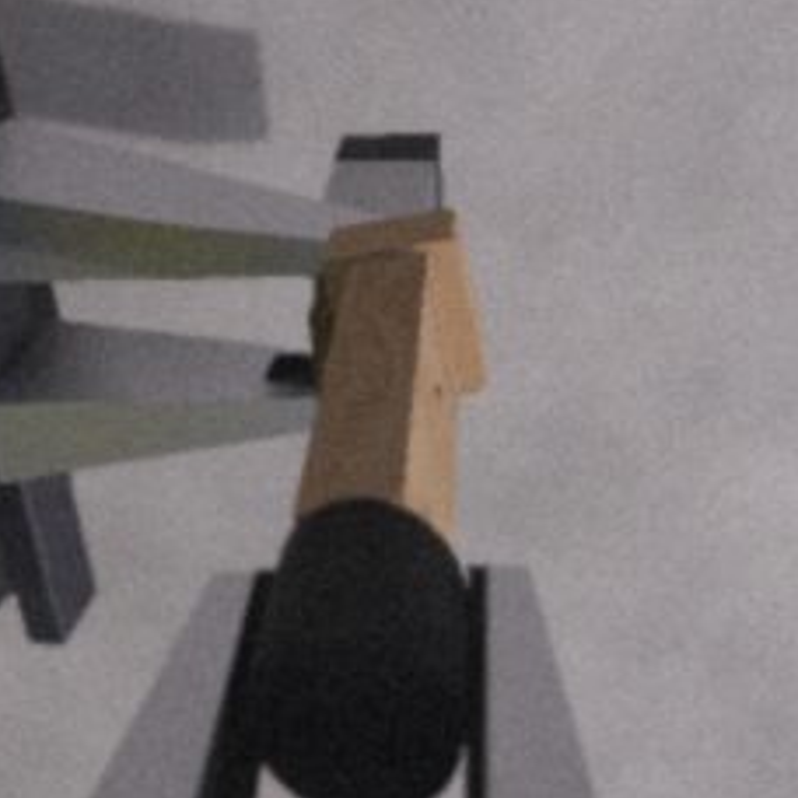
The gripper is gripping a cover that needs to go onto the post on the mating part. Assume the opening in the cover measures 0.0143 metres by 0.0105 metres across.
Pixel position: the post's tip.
(353, 374)
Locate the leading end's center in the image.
(410, 291)
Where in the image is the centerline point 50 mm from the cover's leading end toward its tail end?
(374, 580)
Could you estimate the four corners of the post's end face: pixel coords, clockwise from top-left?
(320, 334), (378, 334), (384, 412), (328, 412)
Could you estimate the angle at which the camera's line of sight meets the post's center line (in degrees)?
31°
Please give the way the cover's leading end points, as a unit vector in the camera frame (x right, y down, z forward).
[-0.03, -0.51, 0.86]
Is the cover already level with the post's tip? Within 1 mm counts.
Yes
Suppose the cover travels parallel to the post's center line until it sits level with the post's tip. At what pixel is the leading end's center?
(410, 289)
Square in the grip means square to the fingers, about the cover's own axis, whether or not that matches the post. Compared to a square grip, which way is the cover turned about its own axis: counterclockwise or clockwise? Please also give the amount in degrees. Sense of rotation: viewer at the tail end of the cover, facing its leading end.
Counterclockwise, 9°
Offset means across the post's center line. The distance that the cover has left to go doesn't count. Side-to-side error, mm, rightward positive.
4 mm
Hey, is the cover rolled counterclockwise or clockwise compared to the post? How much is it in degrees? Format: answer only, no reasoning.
Counterclockwise, 9°
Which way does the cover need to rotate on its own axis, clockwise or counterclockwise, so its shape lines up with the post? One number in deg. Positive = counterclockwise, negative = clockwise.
-9
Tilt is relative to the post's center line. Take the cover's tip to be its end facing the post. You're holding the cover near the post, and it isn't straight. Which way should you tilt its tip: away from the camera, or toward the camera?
toward
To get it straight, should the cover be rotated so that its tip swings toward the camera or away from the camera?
Toward the camera
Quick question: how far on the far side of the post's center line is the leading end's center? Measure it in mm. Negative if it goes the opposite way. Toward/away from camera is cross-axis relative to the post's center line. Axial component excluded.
-12
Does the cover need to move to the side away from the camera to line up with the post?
Yes
